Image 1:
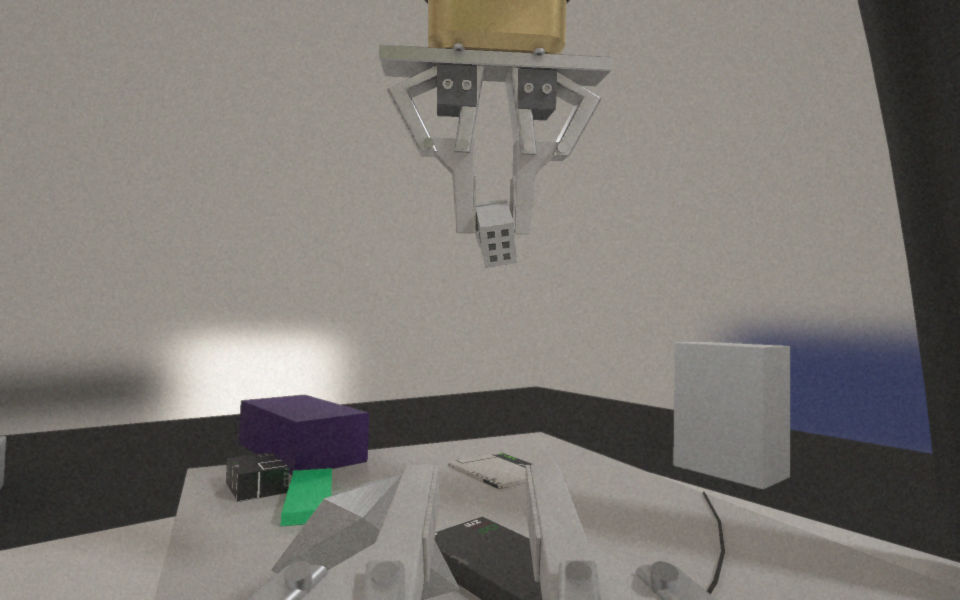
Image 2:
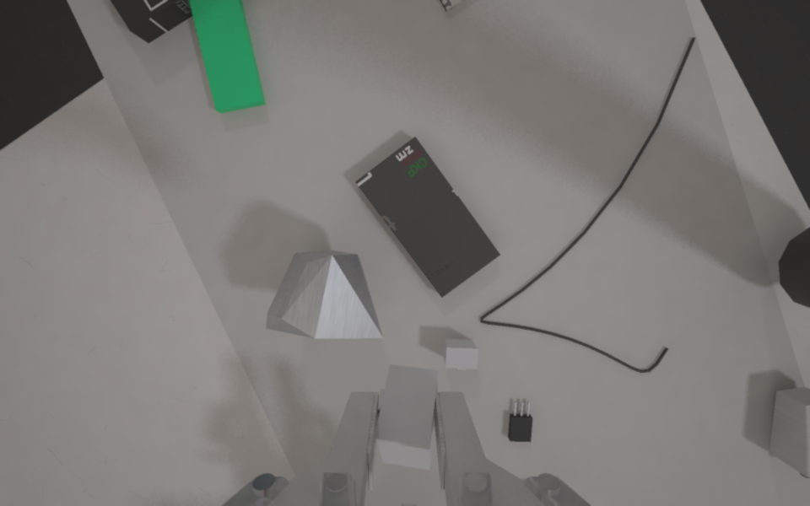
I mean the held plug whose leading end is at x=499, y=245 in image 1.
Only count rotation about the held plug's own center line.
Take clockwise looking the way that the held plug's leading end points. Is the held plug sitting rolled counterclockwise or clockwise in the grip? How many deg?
clockwise, 9°
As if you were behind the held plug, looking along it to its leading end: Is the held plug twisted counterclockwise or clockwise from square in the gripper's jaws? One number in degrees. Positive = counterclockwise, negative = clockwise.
-9
